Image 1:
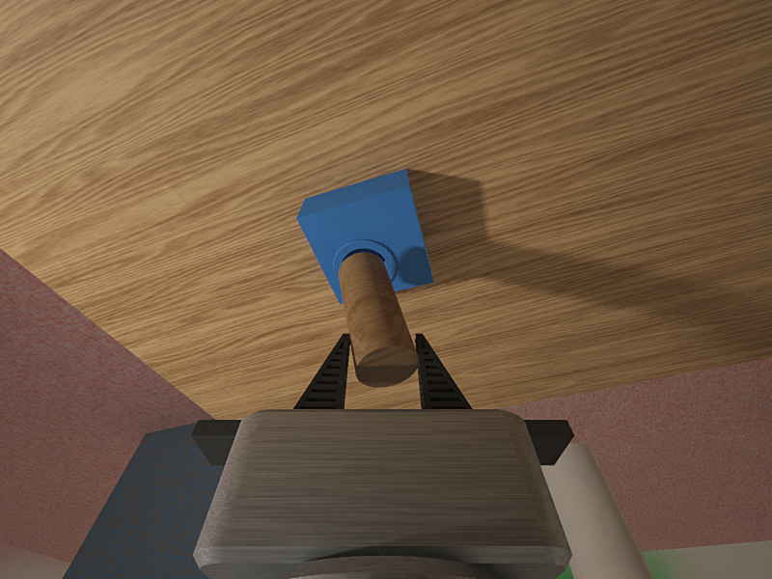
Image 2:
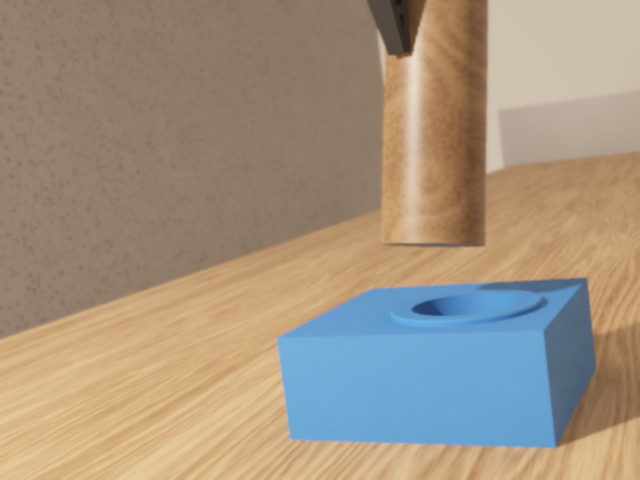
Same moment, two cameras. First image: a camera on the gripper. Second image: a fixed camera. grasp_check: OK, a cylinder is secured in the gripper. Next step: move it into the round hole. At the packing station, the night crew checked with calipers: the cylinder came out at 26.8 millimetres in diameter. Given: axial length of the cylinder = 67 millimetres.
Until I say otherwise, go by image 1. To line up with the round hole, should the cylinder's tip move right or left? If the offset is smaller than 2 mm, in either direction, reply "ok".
ok
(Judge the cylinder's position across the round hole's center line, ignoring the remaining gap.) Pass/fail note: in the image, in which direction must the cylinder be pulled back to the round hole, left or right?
Right
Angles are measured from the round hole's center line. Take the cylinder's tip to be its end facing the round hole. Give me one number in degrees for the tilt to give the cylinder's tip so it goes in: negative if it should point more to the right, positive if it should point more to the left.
-12°
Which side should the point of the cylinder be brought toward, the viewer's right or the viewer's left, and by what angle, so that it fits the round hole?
The viewer's right, 12°
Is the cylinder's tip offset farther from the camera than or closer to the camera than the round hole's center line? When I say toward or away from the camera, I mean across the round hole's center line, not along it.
Closer
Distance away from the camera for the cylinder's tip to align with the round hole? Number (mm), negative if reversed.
7.7
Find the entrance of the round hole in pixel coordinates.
(364, 267)
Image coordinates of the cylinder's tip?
(362, 272)
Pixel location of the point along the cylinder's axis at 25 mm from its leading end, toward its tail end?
(370, 301)
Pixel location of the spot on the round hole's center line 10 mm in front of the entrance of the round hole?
(363, 277)
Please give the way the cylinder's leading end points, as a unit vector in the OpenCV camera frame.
[-0.20, -0.63, 0.75]
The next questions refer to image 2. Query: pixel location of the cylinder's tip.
(433, 245)
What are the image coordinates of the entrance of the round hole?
(465, 303)
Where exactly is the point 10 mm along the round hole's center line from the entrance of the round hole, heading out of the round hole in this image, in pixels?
(460, 265)
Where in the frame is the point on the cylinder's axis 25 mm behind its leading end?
(434, 149)
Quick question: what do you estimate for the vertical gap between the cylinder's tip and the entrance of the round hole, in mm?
15.5
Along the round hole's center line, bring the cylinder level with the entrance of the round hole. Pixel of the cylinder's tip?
(439, 303)
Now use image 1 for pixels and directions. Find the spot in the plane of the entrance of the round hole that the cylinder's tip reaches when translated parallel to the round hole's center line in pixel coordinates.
(363, 257)
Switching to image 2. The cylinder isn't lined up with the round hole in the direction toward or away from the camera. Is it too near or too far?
Too far
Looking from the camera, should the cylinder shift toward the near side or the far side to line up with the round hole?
Near side
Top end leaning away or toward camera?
away
